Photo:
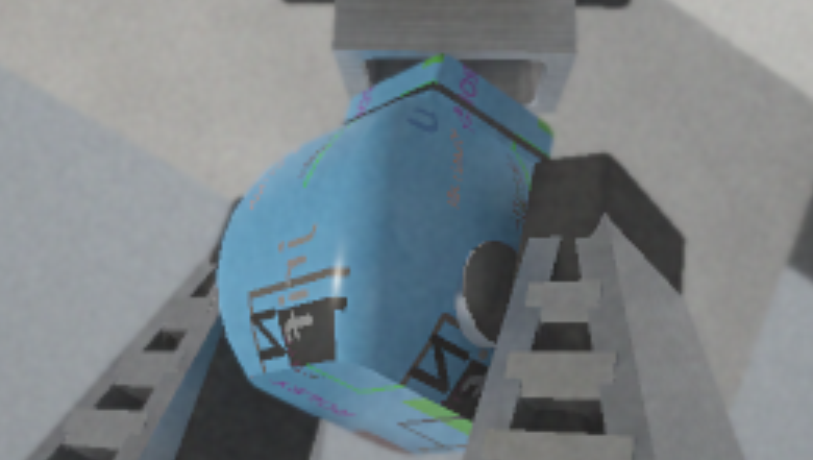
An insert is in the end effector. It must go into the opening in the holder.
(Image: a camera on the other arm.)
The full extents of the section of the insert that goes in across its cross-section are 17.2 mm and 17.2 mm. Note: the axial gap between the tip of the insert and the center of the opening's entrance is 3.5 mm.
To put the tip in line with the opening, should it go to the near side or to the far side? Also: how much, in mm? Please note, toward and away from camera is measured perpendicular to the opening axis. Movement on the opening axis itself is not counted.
far side, 1.8 mm
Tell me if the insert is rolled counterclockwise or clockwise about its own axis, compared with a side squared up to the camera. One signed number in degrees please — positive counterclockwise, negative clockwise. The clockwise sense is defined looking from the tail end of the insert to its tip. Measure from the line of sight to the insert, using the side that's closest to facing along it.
-33.6
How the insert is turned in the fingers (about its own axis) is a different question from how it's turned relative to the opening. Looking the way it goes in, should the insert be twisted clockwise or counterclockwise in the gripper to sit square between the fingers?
It should be twisted clockwise in the gripper.
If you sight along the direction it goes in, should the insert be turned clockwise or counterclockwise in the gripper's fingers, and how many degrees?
Clockwise, 15.3 degrees
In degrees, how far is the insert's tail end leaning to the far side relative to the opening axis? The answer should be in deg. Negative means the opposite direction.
-16.5
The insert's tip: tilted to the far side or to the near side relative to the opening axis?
far side
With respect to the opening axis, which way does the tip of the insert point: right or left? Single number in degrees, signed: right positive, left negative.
11.9
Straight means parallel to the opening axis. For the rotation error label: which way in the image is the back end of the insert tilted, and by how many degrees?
Left, 11.9°
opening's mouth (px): (454, 85)
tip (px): (452, 111)
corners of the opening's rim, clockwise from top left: (362, 58), (546, 61), (532, 108), (375, 106)
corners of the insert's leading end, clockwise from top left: (354, 95), (444, 51), (554, 127), (458, 162)
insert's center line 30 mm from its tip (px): (380, 393)
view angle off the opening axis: 74.3°
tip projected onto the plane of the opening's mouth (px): (452, 81)
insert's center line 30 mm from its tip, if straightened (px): (448, 415)
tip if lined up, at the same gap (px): (453, 115)
